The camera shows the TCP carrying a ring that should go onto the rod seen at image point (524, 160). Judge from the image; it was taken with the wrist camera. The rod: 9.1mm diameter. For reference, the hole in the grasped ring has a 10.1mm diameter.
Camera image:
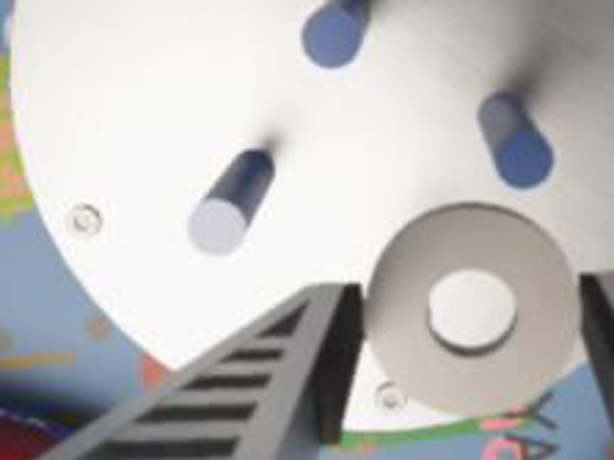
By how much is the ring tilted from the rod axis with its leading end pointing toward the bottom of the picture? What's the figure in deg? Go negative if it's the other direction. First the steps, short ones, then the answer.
Leading end at (470, 303)
10 mm back along its center line: (472, 332)
If it were straight, that would be at (476, 334)
The difference has a component of 2.5 px toward the top of the picture
At about 9.02 px/mm, that's 2.5 / 9.02 = 0.3 mm
Its back end leans asin(0.3 / 10) = 2° that way, so its leading end points toward the bottom of the picture
=> 2
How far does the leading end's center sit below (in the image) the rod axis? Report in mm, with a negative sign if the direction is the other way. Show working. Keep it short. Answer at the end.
Leading end at (470, 303), rod at (524, 160)
Gap along the axis ≈ 44.1 mm
Pushed straight on, it lands at (454, 209)
Its miss has a component of 48.7 px toward the bottom of the picture
Scale that way ≈ 6.45 px/mm
Offset = 48.7 / 6.45 = 7.6 mm
=> 7.6
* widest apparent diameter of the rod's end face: 61 px
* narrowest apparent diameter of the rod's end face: 59 px
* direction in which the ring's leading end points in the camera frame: [0.03, -0.22, 0.97]
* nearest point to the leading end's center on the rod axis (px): (565, 238)
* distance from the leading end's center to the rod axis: 12.9 mm
